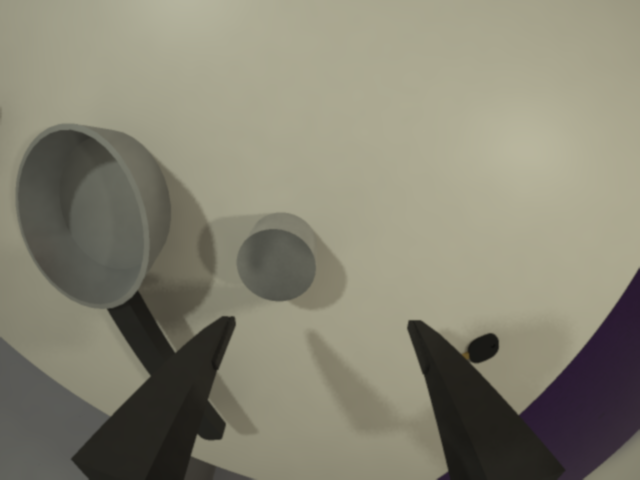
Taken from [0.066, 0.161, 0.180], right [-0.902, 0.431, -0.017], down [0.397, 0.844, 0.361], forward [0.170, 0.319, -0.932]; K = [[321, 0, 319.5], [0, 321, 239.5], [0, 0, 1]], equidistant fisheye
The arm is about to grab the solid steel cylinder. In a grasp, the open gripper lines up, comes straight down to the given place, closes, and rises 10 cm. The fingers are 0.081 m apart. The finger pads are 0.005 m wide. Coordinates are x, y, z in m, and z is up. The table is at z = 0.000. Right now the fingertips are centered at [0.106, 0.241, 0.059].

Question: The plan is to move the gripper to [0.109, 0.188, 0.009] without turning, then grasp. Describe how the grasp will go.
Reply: The fingers miss it, and close on air.
